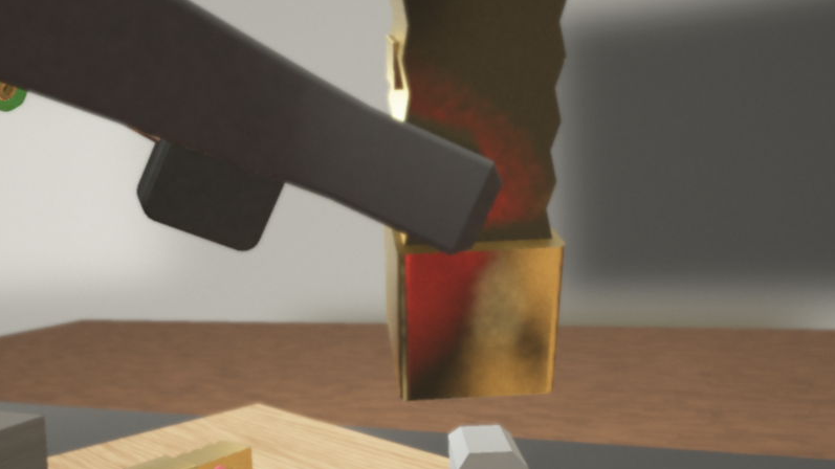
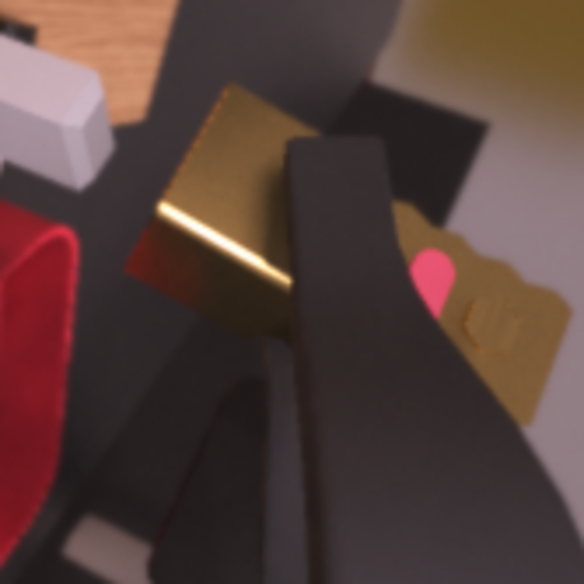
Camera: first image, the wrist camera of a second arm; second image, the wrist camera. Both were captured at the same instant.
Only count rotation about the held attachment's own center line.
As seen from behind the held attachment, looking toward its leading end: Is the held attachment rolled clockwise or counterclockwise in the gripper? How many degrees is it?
12 degrees counterclockwise

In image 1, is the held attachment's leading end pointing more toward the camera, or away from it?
away
